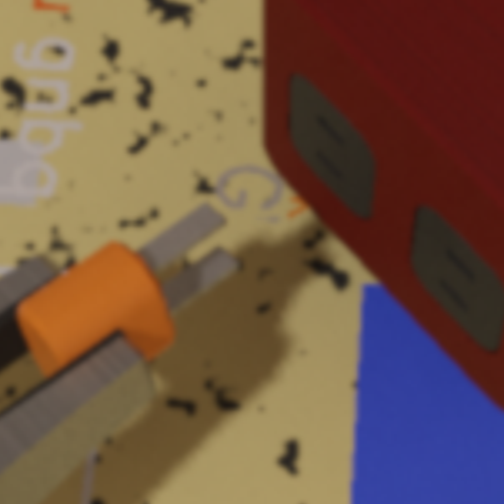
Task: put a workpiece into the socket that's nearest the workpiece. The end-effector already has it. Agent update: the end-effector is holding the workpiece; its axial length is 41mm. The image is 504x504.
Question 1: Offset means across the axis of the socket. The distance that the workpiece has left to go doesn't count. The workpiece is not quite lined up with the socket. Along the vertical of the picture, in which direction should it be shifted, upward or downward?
Upward

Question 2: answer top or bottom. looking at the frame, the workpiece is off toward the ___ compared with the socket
bottom
